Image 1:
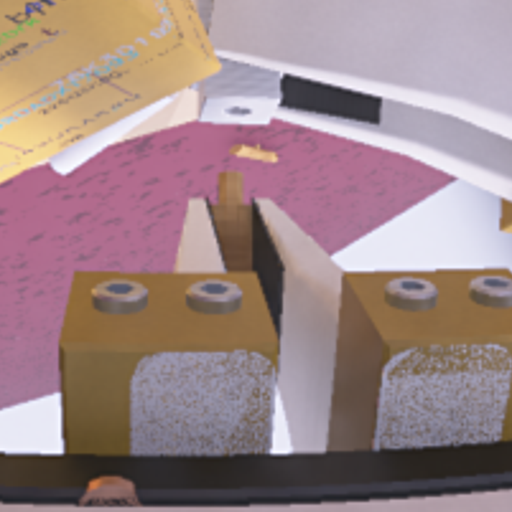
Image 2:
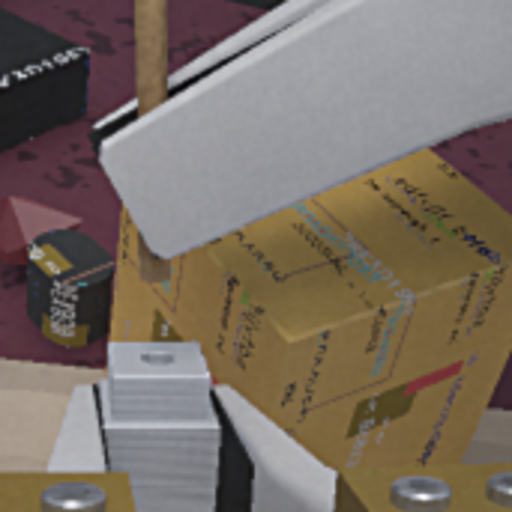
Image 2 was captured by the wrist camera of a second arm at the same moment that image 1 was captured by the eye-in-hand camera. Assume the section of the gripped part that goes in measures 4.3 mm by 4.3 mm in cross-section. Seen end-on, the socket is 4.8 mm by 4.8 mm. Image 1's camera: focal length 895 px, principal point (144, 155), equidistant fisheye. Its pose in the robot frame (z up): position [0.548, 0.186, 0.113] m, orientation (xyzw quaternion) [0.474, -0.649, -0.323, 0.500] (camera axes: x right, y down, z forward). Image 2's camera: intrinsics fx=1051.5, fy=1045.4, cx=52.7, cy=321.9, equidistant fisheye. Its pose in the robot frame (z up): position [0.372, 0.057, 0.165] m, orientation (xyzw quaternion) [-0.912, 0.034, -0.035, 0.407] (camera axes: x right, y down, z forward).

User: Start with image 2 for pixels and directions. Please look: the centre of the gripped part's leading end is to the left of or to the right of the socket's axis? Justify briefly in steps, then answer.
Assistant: Tip at (154, 277), socket at (157, 357)
Gap along the axis ≈ 11.2 mm
Pushed straight in, it lands at (152, 354)
Its miss has a component of 5.8 px left
Scale that way ≈ 7.18 px/mm
Offset = 5.8 / 7.18 = 0.8 mm
Answer: Left

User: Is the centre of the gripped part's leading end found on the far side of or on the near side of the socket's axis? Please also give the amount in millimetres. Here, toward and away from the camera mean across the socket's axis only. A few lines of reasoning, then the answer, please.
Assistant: Image 2: tip at (154, 277), socket at (157, 357)
Image 1: tip at (230, 173), socket at (237, 112)
Let g be the gap along the axis, d the offset away from image 2's camera, and s the offset to the right in image 2
s ≈ -0.8 mm
In image 2 it looks 10.9 mm out along the axis: 0.93 g + 0.37 d = 10.9
In image 1 it looks -1.3 mm across the axis (right is positive): -0.97 d + 0.25 s = -1.3
Solving: g = 11.3 mm, d = 1.1 mm
Answer: Far side, 1.1 mm

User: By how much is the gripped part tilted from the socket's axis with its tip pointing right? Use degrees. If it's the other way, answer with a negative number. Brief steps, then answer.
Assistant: Tip at (154, 277)
30 mm back along its center line: (151, 58)
If it were straight, that would be at (160, 57)
The difference has a component of 8.7 px left
At about 7.77 px/mm, that's 8.7 / 7.77 = 1.1 mm
Its tail end leans asin(1.1 / 30) = 2° that way, so its tip points right
Answer: 2
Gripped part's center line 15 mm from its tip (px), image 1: (230, 259)
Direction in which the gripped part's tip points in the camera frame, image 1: [0.01, -0.97, 0.25]
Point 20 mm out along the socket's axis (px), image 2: (162, 217)
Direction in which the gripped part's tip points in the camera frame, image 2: [0.04, 0.93, 0.36]
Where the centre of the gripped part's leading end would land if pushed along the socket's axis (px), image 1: (230, 112)
